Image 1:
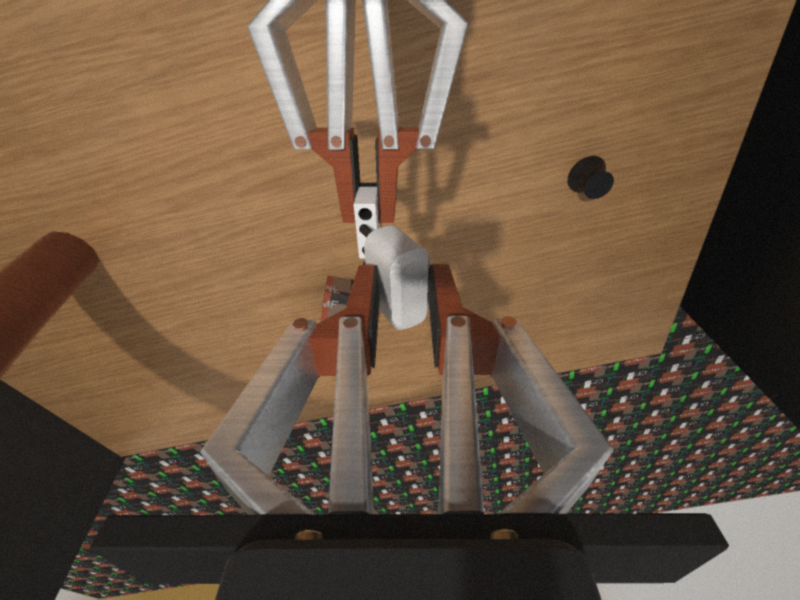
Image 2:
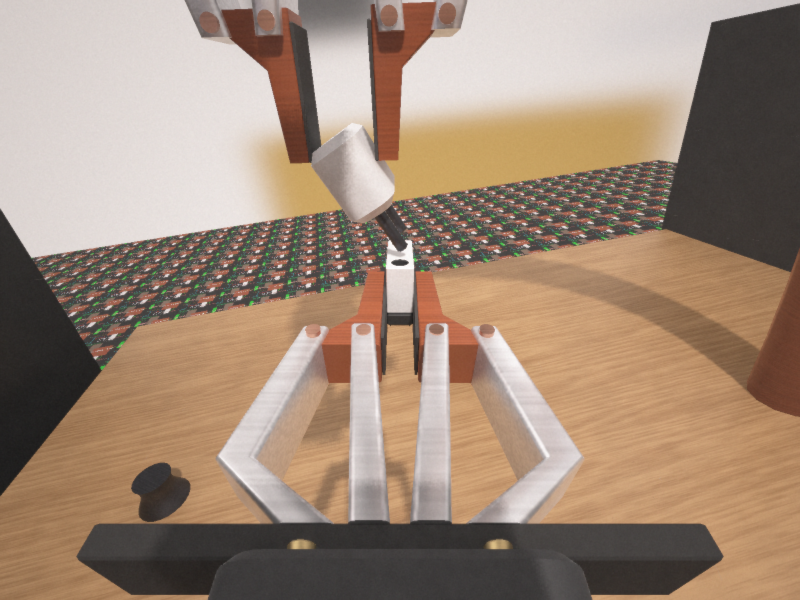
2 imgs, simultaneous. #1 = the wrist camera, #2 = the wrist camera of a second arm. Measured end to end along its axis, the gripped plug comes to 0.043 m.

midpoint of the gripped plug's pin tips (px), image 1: (364,246)
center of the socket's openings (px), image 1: (366,233)
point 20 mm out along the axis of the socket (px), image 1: (362,258)
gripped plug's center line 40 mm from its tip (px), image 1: (410,292)
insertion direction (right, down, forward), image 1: [0.03, -0.66, 0.75]
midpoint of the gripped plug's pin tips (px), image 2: (402,239)
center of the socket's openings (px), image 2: (399,252)
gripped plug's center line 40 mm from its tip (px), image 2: (338,143)
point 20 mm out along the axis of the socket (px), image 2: (399,198)
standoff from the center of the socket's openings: 3 mm
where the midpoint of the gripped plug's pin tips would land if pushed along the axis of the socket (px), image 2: (402,247)
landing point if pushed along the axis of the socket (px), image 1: (365,242)
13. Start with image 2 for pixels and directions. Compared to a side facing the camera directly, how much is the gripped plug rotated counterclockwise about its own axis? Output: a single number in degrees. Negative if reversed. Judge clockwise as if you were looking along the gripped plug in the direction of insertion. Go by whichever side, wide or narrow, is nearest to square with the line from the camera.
-11
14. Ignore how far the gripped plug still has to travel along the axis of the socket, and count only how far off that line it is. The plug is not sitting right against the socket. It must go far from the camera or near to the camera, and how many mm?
Near to the camera, by 5 mm.
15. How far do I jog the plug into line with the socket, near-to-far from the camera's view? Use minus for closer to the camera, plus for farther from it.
-5 mm
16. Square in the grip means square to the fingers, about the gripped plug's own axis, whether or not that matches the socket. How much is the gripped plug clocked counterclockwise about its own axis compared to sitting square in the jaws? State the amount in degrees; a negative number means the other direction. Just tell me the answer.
1
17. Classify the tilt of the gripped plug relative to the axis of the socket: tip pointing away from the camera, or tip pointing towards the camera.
away
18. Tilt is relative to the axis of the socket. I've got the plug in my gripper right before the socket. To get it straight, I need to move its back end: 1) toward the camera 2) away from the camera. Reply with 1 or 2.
2
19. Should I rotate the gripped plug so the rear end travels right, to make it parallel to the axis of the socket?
yes
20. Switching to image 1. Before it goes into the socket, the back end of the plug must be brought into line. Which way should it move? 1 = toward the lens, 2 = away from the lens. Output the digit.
2
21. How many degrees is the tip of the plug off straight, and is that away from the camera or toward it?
10°, away from the camera
